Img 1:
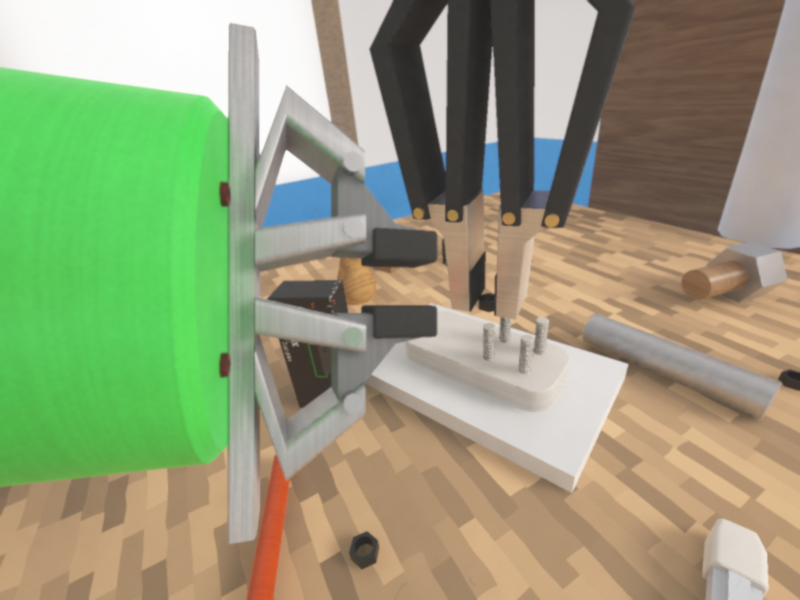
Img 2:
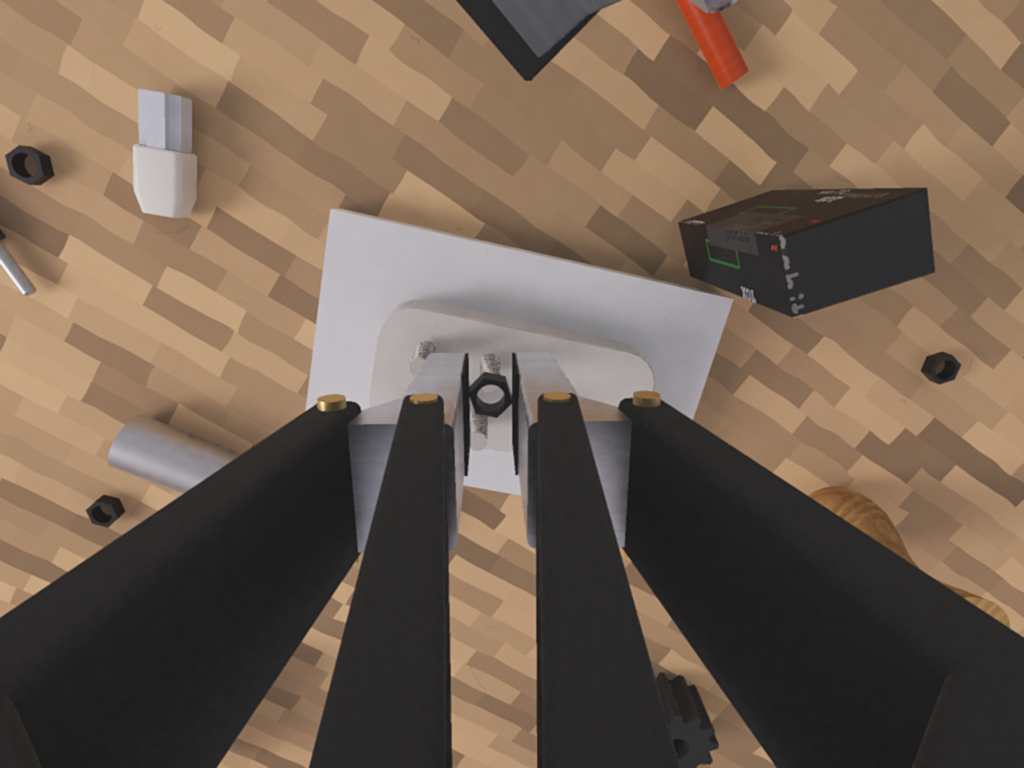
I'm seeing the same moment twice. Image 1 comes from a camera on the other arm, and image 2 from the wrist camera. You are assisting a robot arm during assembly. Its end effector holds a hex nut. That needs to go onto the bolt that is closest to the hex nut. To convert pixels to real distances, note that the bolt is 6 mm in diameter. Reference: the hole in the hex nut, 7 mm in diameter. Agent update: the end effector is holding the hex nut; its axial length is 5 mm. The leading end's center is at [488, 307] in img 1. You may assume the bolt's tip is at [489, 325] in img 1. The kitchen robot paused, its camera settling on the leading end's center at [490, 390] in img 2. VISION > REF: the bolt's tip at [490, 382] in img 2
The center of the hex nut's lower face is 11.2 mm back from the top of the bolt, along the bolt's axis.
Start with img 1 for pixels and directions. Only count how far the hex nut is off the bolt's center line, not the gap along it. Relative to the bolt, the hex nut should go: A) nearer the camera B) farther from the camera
B
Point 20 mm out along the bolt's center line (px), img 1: [490, 289]
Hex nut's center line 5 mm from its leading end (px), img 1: [489, 298]
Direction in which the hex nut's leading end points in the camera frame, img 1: [0.08, 0.89, 0.45]
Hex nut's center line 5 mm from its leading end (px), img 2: [490, 398]
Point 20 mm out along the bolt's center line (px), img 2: [490, 407]
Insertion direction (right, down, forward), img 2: [-0.04, -0.31, 0.95]
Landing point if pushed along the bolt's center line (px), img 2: [490, 377]
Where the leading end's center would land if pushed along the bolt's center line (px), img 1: [488, 327]
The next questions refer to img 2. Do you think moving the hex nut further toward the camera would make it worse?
Yes
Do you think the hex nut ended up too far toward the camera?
Yes
